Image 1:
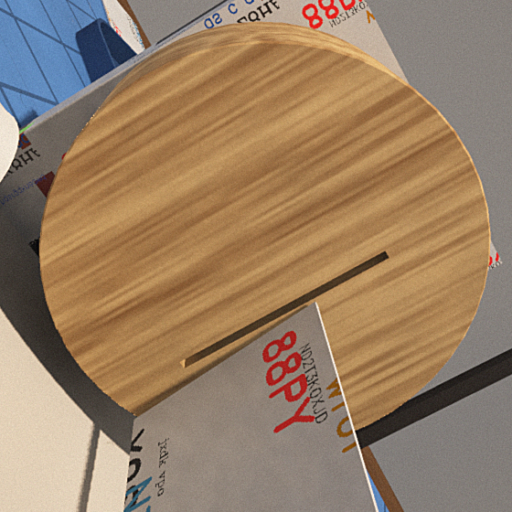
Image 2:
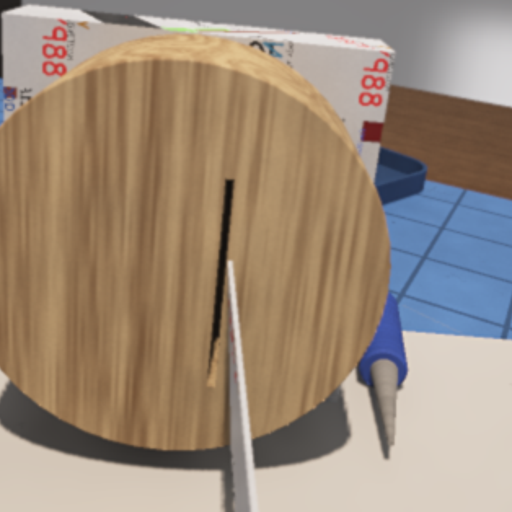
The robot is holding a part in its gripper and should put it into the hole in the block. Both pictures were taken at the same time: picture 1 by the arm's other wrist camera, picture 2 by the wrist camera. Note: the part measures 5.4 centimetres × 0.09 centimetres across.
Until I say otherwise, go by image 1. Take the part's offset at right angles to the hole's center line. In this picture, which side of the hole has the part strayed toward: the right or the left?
It has strayed toward the left.

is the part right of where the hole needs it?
no

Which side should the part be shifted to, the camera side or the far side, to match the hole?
The camera side, 13 mm.

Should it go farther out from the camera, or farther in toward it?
Farther in toward the camera, 13 mm.

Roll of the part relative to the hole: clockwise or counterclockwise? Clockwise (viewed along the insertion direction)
Counterclockwise

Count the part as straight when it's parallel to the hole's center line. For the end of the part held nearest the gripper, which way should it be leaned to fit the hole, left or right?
left

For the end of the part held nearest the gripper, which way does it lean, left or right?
right

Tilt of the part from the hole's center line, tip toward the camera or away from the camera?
Toward

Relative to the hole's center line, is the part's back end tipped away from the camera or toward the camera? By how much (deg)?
Away, 4°
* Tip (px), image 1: [222, 363]
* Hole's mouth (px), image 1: [281, 311]
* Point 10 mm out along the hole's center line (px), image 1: [285, 334]
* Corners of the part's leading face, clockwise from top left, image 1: [138, 416], [310, 304], [312, 306], [140, 418]
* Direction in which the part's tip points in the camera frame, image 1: [-0.07, -0.40, 0.91]
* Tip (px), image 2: [231, 359]
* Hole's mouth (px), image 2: [219, 288]
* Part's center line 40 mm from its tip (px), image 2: [241, 489]
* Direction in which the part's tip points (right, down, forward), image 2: [-0.08, -0.33, 0.94]
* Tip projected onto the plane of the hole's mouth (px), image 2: [231, 358]
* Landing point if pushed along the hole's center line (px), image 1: [222, 361]

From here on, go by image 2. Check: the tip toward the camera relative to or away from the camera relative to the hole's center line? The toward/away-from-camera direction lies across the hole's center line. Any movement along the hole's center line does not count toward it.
Away

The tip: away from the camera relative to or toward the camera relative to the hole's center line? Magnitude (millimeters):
Away, 19 mm
